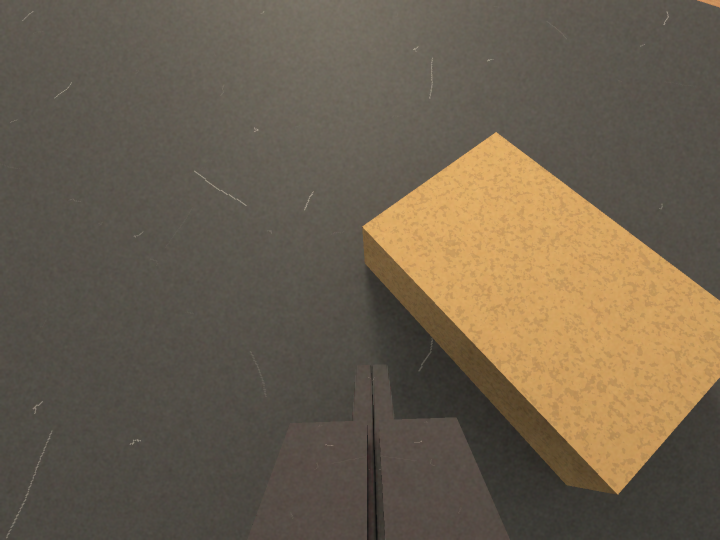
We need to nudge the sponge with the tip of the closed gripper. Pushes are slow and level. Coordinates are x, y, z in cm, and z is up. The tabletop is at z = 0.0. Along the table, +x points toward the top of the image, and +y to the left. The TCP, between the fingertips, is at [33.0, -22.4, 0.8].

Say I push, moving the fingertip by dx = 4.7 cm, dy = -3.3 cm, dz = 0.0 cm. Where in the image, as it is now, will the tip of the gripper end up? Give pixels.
[467, 256]

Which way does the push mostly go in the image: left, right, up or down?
up

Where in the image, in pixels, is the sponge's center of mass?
[527, 291]

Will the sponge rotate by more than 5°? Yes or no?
Yes
